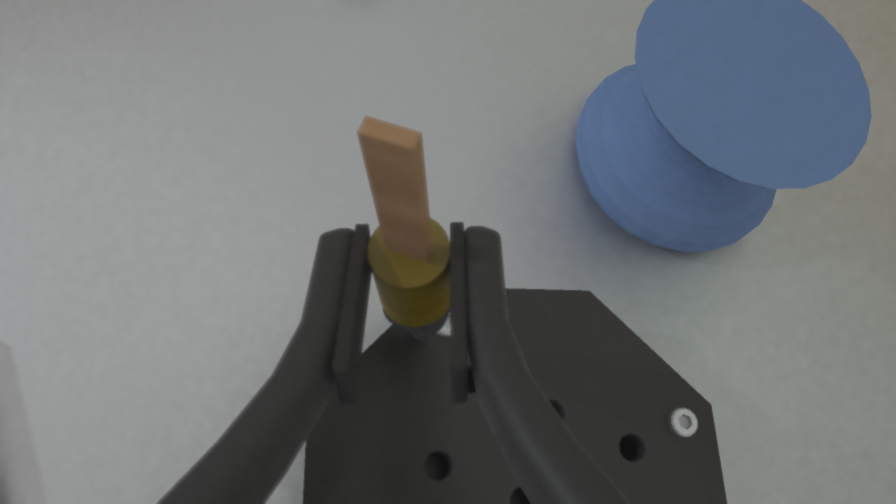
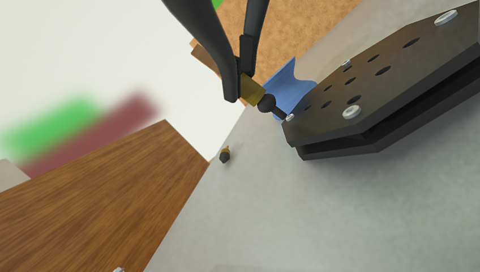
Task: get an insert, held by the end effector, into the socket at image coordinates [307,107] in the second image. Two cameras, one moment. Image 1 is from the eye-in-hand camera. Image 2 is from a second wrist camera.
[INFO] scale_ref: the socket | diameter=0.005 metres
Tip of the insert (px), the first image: (422, 329)
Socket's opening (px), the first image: (470, 379)
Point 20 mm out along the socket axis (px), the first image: (494, 358)
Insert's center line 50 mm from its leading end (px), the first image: (399, 191)
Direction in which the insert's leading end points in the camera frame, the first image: [0.03, 0.44, 0.90]
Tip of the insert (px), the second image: (284, 117)
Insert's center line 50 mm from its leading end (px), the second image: (213, 63)
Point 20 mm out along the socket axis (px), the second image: (285, 80)
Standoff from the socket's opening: 4 mm
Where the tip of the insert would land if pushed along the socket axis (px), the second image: (289, 122)
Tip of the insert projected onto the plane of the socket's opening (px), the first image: (419, 334)
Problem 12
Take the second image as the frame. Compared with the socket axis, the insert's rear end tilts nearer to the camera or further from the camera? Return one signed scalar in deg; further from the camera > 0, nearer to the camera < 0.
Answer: -4
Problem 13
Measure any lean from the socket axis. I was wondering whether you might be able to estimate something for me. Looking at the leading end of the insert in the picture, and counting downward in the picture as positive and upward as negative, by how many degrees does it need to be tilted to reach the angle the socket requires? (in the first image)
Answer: -5°
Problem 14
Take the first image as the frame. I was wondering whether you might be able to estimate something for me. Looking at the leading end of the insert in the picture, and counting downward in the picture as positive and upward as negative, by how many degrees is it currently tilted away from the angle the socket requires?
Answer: +5°
